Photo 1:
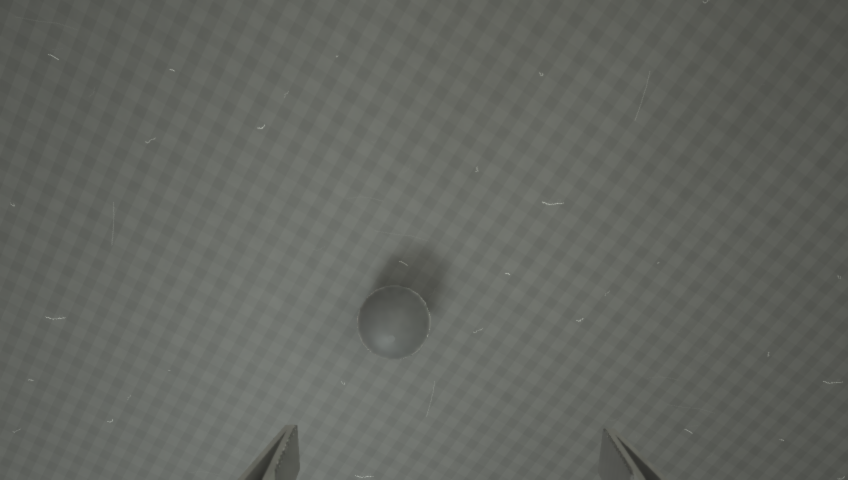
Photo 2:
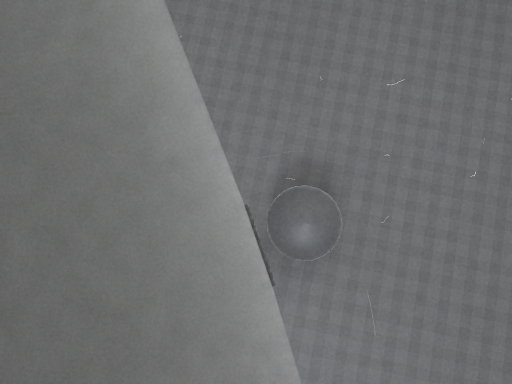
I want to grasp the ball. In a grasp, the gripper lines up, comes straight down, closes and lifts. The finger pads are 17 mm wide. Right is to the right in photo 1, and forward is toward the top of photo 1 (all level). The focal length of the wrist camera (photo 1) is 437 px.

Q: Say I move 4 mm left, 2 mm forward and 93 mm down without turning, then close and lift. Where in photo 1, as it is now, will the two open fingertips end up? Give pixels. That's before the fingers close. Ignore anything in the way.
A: [339, 325] and [527, 328]

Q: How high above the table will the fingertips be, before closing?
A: 25 mm

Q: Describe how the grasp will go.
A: It's held firmly, and lifts cleanly.

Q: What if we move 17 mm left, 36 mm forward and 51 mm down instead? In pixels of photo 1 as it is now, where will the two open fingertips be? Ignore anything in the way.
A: [288, 294] and [524, 297]
